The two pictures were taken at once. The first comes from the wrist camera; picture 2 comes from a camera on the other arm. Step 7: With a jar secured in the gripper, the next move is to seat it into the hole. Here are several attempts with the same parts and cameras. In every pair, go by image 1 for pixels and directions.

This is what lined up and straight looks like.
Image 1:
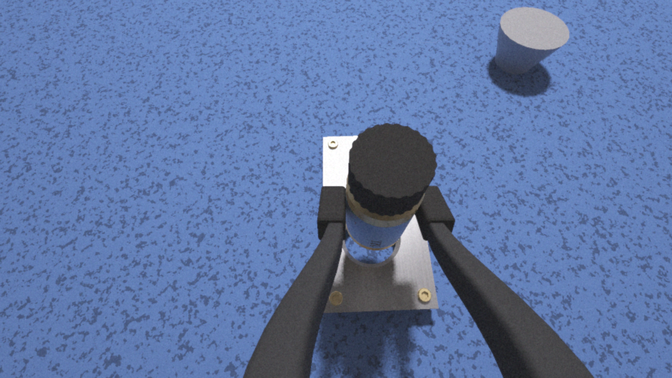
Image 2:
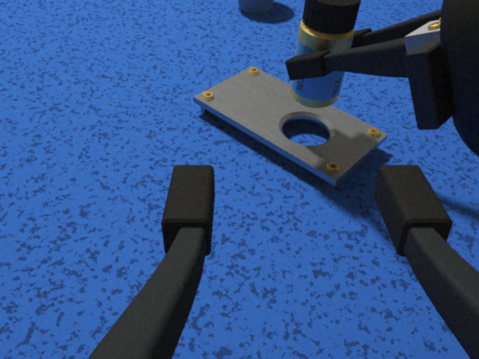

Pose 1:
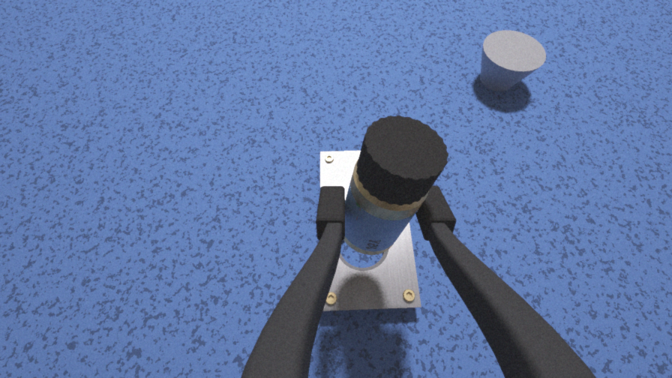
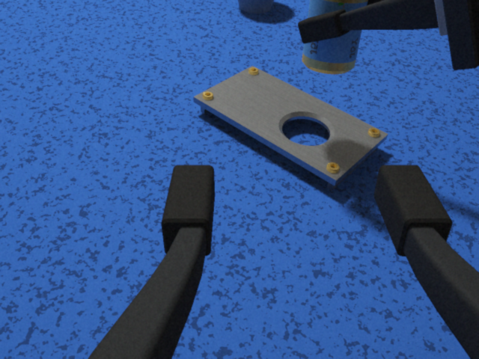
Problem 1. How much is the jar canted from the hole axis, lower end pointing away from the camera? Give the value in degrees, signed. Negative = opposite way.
-10
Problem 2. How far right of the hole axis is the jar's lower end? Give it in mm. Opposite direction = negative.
1.0
